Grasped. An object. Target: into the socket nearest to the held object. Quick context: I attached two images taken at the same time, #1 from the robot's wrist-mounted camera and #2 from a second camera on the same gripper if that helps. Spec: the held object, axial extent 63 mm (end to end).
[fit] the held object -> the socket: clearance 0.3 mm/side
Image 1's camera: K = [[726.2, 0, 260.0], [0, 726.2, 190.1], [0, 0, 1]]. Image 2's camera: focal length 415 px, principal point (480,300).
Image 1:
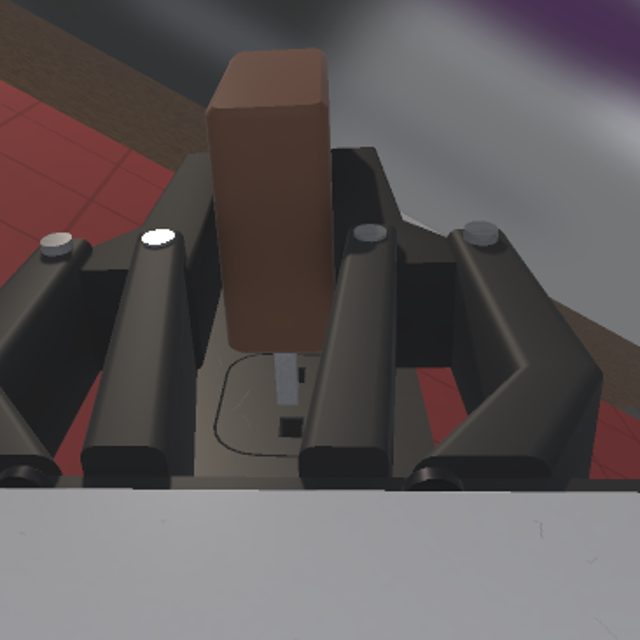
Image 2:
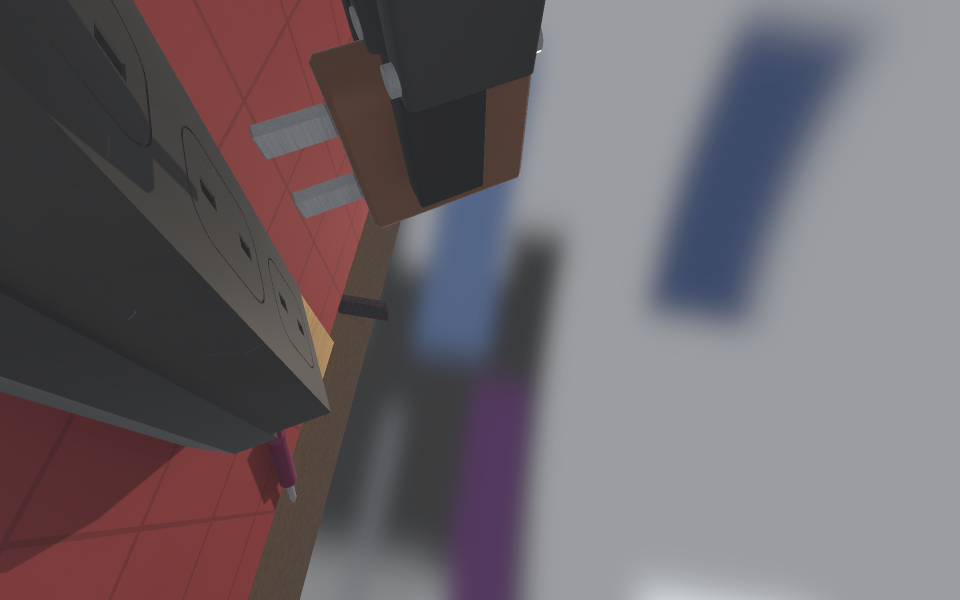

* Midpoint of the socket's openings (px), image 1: (293,399)
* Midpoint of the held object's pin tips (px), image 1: (290,362)
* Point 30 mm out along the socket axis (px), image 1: (292,281)
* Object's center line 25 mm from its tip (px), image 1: (284,260)
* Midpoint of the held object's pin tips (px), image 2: (278,178)
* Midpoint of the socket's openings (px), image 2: (228,222)
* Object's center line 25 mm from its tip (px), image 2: (376,145)
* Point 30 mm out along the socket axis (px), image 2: (345,195)
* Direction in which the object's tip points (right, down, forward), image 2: [-0.91, 0.38, -0.17]
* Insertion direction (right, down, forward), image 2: [-0.92, 0.30, -0.26]
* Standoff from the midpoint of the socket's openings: 16 mm
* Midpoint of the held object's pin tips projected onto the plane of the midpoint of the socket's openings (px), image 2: (208,193)
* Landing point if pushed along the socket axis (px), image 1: (290,426)
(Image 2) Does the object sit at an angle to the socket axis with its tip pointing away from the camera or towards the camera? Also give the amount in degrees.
3° away
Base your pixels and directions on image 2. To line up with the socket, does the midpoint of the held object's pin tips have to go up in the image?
No
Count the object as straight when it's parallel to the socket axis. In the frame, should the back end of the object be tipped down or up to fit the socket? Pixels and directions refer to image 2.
down
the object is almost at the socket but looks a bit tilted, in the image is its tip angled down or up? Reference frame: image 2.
its tip is angled down.
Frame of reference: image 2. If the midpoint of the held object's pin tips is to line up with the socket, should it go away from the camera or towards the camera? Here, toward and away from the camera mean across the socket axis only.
Away
